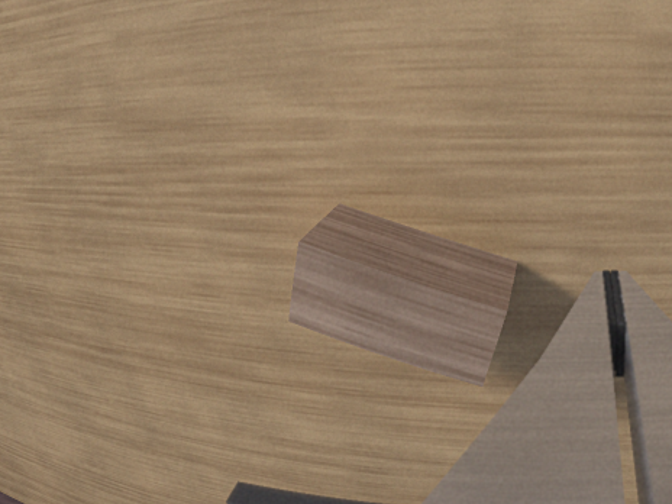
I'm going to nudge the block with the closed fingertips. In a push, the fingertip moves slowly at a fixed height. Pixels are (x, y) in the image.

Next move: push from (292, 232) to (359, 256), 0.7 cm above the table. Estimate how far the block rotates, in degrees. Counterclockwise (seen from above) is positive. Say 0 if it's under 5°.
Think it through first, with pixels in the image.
In the image, it goes mostly right.
The center of mass is at (405, 291). Projected to the push's height, it's at (414, 275).
The push's line passes through the center of mass.
Pushing right, through the center of mass, slides it with almost no turn.
Answer: 0
